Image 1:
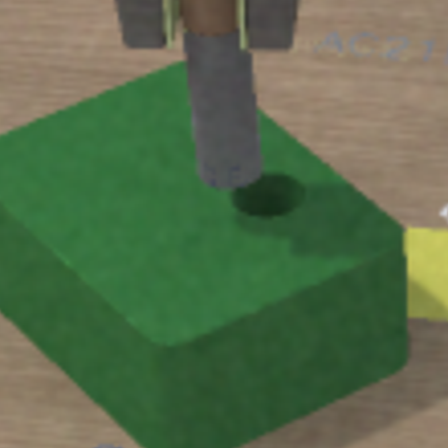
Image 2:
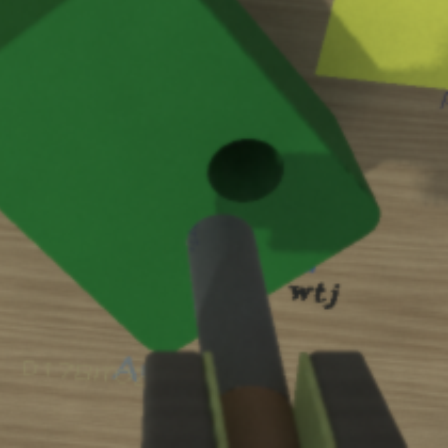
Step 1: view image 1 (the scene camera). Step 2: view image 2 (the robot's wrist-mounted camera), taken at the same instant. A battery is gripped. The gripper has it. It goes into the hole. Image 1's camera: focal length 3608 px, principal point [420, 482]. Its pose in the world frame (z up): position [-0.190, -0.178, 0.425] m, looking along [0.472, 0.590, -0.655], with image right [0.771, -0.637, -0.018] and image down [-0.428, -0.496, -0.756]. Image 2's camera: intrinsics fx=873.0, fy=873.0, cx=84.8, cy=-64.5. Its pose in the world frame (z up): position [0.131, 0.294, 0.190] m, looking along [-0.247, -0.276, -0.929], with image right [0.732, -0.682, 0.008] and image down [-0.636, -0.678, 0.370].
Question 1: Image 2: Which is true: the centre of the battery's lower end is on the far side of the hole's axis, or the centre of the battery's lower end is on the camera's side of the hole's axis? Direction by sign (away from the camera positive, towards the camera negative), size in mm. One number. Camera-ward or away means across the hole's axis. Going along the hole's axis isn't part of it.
4.5
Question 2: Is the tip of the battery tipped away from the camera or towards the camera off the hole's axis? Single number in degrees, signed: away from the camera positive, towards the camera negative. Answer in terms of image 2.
-1.3
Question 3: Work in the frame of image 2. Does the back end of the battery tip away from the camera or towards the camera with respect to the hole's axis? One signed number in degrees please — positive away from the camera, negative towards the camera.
1.3
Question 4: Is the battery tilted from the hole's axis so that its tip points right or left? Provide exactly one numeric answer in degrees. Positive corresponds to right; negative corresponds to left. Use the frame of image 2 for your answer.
2.1
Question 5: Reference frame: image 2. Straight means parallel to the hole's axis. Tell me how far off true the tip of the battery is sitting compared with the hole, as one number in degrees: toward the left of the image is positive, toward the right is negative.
-2.1°
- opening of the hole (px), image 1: [267, 194]
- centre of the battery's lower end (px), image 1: [230, 171]
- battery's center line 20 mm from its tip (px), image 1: [219, 70]
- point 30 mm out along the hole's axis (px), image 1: [259, 41]
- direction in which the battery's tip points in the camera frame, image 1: [0.05, 0.74, 0.68]
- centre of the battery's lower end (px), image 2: [220, 239]
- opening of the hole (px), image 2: [245, 171]
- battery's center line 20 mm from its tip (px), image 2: [238, 346]
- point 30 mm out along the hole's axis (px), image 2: [286, 314]
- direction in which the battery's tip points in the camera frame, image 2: [0.02, -0.40, 0.92]
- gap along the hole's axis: 8.9 mm
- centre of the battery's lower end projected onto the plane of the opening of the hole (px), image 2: [212, 201]
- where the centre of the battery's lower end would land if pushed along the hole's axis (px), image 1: [233, 215]
